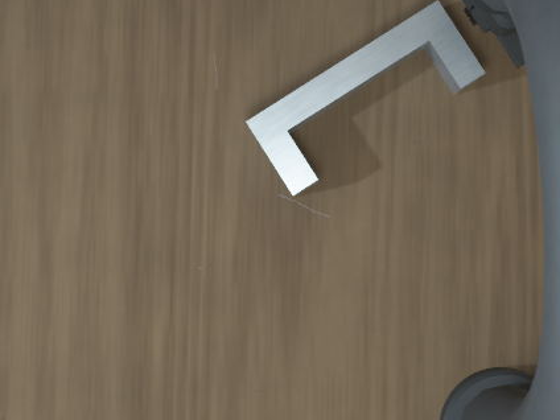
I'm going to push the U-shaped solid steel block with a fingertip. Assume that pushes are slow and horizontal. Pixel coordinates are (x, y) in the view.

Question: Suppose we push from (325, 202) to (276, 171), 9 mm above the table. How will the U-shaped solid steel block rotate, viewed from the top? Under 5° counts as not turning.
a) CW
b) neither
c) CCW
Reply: a

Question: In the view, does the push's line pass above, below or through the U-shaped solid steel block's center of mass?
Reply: Below it

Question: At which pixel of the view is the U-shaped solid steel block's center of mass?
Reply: (357, 88)
